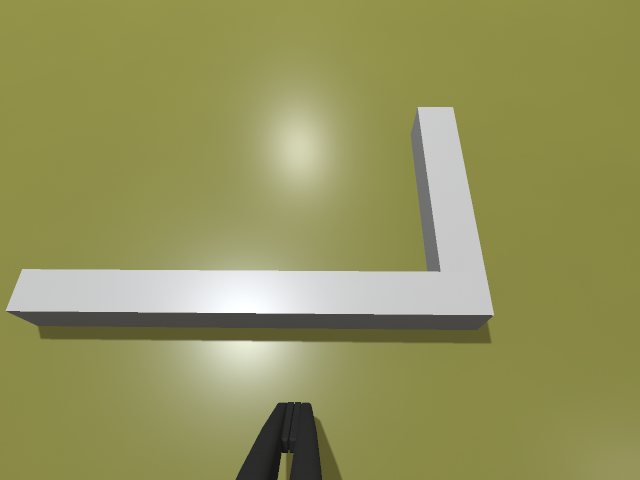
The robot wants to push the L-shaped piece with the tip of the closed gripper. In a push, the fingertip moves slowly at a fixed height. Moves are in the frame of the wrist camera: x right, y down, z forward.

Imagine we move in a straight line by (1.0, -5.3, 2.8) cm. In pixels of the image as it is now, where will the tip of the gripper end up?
(326, 237)

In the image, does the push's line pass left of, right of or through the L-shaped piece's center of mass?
Through it

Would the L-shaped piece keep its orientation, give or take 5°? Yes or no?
Yes
